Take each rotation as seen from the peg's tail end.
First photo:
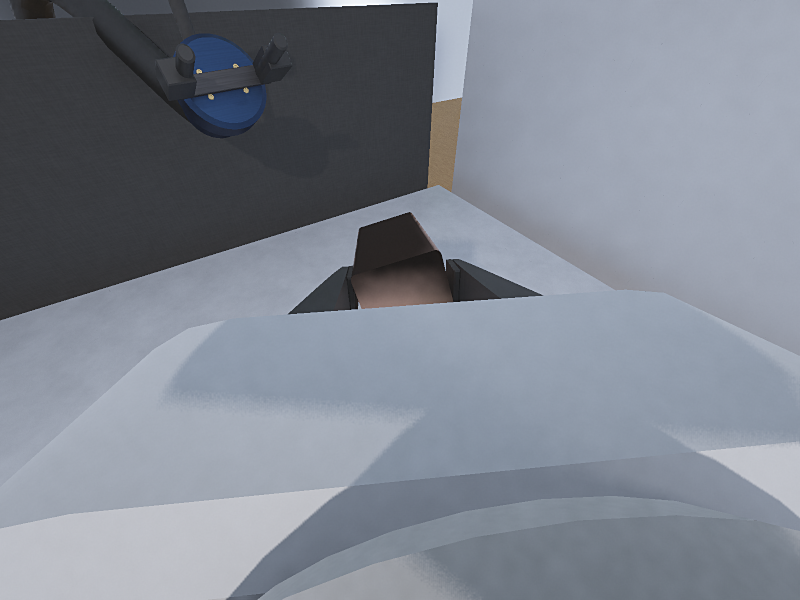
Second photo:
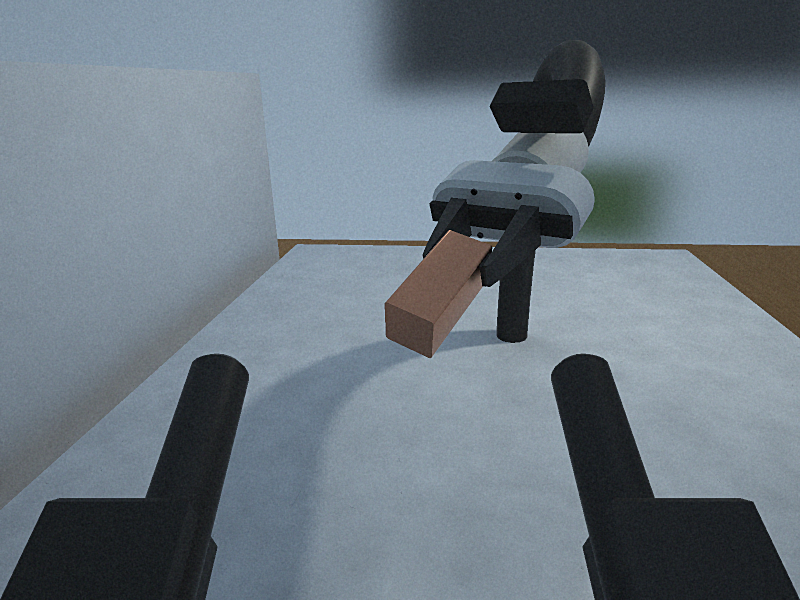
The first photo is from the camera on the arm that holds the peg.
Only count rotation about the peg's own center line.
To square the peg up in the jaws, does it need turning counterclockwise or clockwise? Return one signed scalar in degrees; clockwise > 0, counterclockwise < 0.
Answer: +14
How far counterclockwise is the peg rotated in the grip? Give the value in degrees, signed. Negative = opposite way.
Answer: +14
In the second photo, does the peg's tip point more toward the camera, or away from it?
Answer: Toward
